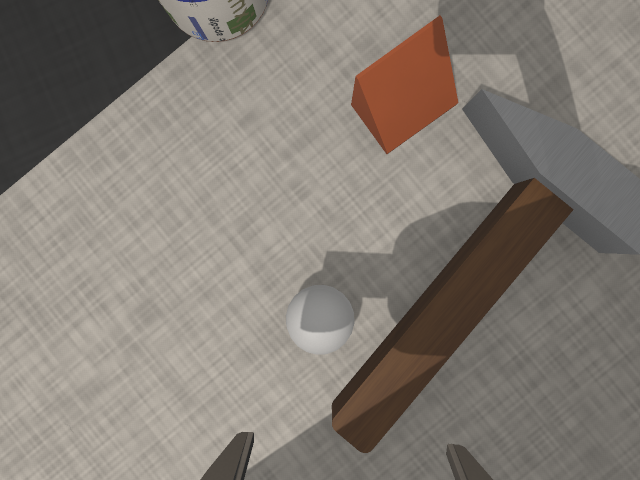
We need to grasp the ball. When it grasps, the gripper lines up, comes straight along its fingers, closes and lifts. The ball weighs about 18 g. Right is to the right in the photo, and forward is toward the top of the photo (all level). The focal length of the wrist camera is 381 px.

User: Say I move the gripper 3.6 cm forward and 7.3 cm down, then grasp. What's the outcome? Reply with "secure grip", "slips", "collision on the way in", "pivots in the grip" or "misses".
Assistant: slips
